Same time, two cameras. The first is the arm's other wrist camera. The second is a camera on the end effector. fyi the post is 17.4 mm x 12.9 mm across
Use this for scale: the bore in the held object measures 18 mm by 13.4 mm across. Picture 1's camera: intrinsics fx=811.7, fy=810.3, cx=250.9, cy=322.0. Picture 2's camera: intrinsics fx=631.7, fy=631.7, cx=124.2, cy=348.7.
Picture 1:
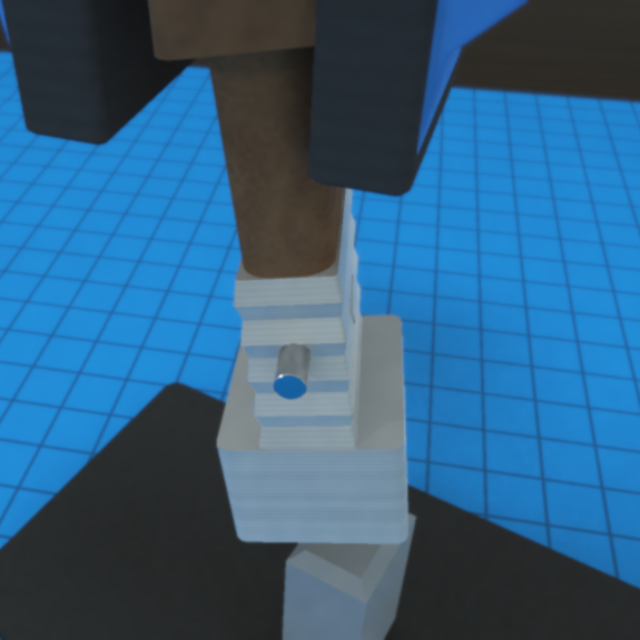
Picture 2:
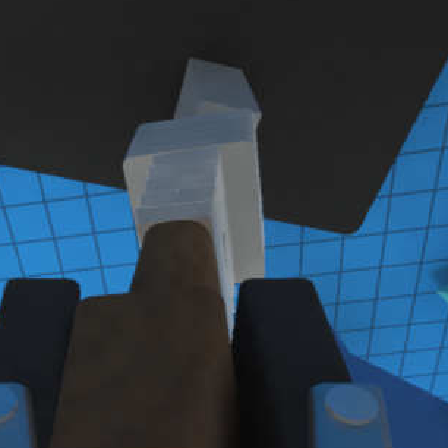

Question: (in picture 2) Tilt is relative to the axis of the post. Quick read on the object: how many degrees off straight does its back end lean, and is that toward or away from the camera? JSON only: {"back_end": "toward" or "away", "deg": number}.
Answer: {"back_end": "toward", "deg": 4.4}

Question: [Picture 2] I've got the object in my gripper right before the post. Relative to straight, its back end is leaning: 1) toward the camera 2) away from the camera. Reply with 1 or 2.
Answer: 1

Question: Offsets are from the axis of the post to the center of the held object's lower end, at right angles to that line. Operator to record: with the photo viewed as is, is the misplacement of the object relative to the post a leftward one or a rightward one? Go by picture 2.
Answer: Leftward

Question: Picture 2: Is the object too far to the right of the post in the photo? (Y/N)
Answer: N

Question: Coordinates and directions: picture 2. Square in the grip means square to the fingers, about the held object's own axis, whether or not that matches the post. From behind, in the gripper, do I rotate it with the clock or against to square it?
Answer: with

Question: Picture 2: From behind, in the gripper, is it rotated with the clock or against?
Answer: against

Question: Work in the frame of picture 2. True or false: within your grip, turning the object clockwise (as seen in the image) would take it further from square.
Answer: False

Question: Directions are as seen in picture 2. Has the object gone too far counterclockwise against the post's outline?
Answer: Yes

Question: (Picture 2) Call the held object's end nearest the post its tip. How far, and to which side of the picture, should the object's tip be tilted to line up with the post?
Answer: 8.2° to the left

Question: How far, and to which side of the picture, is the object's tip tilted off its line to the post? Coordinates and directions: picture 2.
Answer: 8.2° to the right
